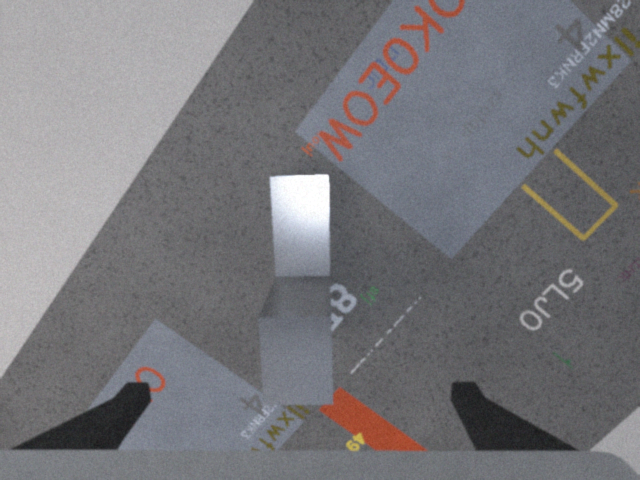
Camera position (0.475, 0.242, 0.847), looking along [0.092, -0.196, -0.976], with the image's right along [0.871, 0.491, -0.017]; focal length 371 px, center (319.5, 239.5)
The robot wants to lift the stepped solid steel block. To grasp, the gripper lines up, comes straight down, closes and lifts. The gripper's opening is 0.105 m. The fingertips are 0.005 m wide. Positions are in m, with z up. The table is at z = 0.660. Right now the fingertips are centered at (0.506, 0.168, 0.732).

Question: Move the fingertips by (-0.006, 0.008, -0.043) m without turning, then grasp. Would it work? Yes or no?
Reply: Yes

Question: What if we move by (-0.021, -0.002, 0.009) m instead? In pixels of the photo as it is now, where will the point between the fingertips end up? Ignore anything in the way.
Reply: (238, 385)

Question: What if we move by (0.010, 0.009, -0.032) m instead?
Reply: (336, 340)

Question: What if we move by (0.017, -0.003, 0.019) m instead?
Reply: (339, 461)

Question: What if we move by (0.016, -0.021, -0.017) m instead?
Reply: (312, 423)

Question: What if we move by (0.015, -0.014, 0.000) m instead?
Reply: (317, 440)

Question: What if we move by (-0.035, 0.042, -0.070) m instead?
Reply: (288, 210)

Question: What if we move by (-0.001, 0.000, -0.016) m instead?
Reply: (299, 365)
